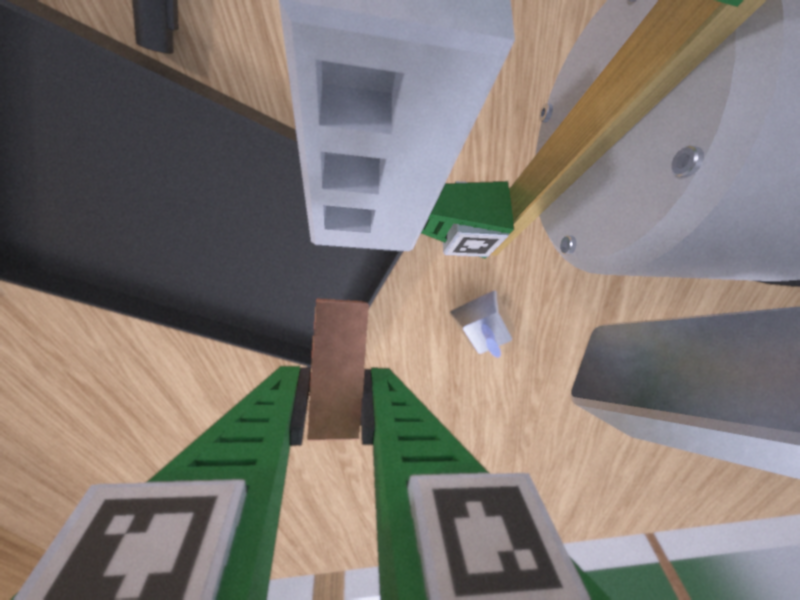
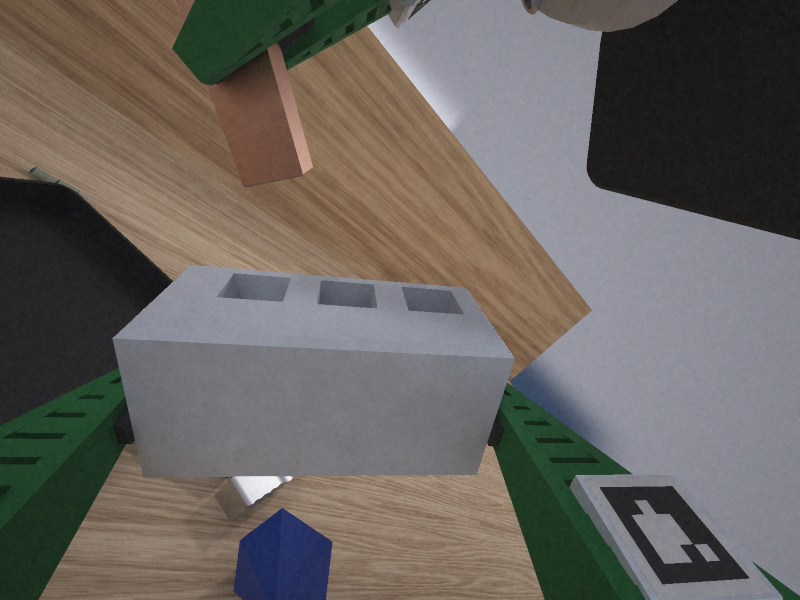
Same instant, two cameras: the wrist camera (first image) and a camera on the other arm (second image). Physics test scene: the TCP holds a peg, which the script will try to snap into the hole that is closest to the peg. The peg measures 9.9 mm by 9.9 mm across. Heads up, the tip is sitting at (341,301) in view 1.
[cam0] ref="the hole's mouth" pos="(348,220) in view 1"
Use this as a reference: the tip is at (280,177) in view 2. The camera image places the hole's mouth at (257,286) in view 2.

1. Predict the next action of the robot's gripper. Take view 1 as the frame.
Swing the peg's back end 18.4° closer to the camera, pivoting on its tip. Turn it 4.2° counterclockwise, as seen from its back end. Move the peg 1 mm right and 4 mm farther from the camera. Then slide it straight in.
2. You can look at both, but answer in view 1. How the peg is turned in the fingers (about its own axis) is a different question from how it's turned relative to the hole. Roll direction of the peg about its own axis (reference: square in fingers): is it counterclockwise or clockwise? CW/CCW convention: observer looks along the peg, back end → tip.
clockwise
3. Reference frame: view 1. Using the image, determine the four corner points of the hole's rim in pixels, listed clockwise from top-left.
(323,205), (375,209), (370,233), (324,229)
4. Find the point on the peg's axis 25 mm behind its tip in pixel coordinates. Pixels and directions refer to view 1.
(332,423)
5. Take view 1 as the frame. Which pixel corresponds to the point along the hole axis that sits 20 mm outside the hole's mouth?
(344,304)
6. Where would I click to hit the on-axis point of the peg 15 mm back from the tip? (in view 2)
(249,78)
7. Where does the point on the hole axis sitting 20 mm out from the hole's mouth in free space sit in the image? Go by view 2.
(254,178)
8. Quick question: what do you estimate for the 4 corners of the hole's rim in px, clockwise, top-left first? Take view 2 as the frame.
(234,273), (291,277), (282,301), (216,297)
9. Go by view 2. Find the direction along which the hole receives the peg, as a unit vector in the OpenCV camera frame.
[-0.14, 0.90, 0.42]
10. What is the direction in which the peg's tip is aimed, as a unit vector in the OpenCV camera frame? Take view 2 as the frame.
[0.18, 0.88, 0.44]
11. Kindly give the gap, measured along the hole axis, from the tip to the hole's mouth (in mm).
21 mm
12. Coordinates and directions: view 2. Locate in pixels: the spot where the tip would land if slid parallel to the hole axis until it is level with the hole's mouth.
(280,286)
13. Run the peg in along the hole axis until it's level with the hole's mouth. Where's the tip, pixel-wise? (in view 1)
(345,210)
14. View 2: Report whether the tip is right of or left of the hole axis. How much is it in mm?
right, 4 mm
